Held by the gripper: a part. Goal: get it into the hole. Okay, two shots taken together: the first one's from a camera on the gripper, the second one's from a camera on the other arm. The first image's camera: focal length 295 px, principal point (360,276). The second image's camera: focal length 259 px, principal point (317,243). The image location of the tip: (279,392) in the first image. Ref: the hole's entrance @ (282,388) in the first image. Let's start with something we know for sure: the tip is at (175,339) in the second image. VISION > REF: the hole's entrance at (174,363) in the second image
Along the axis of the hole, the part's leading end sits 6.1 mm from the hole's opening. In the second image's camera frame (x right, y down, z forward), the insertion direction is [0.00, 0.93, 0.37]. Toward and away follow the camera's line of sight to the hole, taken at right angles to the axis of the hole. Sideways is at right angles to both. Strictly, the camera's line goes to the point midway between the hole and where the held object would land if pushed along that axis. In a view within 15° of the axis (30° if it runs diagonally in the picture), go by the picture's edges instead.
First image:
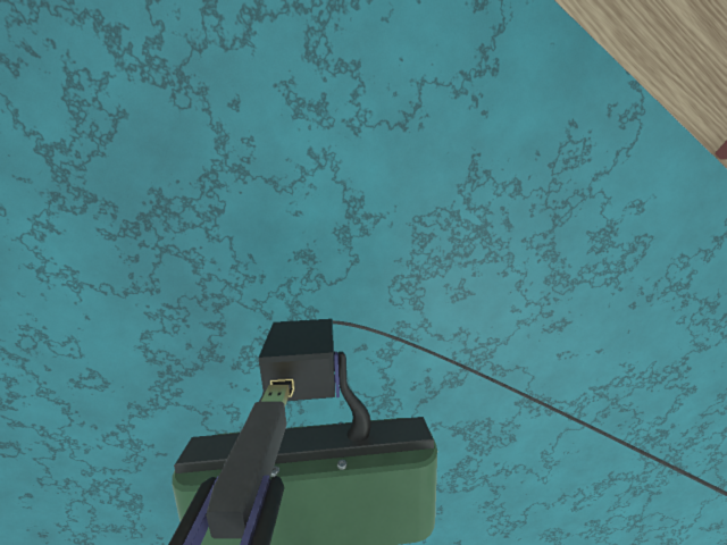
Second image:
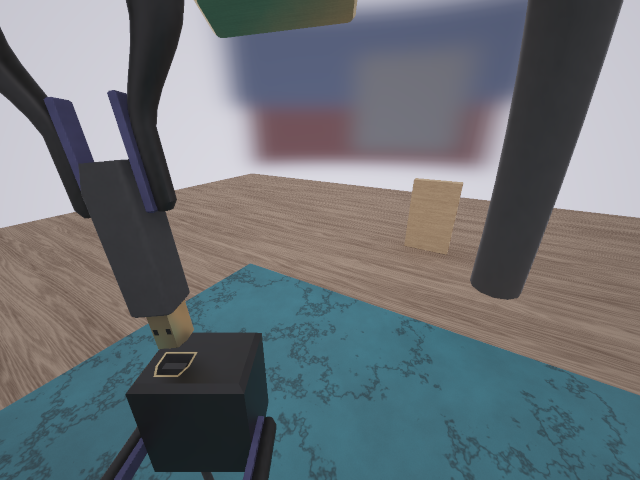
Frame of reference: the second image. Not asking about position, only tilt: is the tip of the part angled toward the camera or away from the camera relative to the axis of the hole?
toward
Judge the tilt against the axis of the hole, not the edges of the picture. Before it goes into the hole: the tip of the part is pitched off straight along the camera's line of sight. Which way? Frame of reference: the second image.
Toward the lens
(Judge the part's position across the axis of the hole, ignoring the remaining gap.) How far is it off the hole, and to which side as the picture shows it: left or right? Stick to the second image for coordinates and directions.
1.7 mm to the right
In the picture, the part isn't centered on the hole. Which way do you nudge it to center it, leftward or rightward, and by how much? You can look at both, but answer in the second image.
Leftward, 1.7 mm
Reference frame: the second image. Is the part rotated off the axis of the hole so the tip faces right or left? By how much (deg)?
4 degrees right
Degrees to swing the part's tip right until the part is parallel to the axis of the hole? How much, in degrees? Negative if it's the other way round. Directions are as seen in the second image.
-4
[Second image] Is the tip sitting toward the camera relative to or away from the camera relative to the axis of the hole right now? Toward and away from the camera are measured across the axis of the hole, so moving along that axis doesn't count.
away
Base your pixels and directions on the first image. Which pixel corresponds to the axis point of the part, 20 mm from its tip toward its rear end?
(264,430)
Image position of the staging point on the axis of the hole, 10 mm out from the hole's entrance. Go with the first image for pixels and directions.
(278,405)
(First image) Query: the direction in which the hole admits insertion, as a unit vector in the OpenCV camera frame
[-0.09, -0.30, 0.95]
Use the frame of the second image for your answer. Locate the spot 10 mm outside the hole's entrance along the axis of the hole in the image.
(166,336)
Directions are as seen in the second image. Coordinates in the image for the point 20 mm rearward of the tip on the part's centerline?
(153,278)
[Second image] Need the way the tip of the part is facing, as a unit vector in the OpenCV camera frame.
[0.09, 0.93, 0.35]
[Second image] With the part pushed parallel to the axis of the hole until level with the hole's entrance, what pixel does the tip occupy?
(179,355)
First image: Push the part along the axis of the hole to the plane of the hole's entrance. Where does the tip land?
(282,382)
